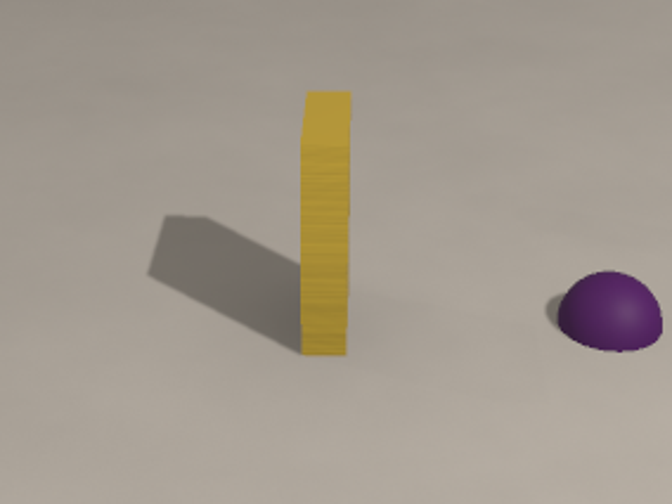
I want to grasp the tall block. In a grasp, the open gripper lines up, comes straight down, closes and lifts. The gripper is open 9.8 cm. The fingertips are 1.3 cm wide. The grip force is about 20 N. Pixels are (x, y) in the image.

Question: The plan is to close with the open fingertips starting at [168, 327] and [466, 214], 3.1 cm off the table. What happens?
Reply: It slips out as the fingers close.
